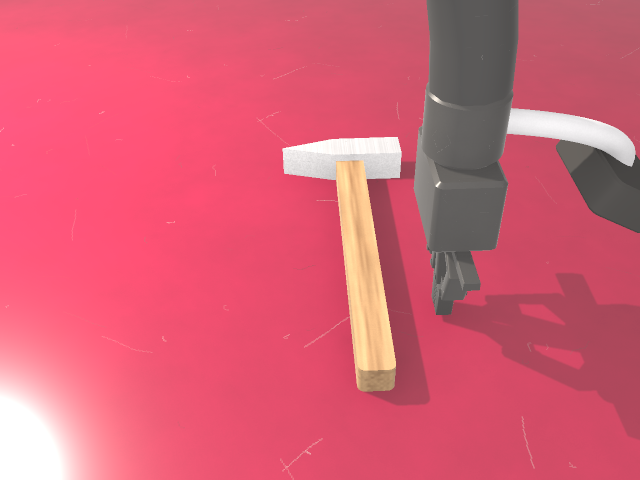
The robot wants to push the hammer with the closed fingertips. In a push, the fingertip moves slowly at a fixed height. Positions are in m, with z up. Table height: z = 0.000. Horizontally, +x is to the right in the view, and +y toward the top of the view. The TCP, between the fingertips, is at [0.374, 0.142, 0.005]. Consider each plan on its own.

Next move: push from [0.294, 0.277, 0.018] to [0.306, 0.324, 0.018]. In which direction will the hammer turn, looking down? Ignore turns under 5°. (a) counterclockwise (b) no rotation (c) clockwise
c

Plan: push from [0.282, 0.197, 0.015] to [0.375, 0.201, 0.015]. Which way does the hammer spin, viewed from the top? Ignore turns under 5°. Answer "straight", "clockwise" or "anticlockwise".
anticlockwise

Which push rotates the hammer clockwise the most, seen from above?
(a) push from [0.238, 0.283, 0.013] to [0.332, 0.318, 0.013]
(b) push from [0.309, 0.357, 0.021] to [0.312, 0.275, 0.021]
(a)

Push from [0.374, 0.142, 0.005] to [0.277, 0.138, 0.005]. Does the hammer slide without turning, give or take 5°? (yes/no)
no

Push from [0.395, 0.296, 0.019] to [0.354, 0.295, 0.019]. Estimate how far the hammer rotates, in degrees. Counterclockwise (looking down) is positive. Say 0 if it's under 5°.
0

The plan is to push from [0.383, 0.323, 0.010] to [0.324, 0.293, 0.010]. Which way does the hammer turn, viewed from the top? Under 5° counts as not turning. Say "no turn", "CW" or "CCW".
no turn

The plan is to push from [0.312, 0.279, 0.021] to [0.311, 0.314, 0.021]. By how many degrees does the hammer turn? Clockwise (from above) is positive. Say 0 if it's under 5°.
6

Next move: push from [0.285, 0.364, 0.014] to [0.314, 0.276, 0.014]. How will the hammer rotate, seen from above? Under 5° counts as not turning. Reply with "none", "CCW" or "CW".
CCW

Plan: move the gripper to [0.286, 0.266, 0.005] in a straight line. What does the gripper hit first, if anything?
The hammer

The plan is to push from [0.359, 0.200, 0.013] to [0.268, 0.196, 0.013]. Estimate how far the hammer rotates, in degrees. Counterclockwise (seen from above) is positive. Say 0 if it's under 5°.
-35

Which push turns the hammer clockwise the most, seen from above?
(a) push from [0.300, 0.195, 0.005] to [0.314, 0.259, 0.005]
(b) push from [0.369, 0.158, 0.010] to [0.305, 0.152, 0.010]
(b)
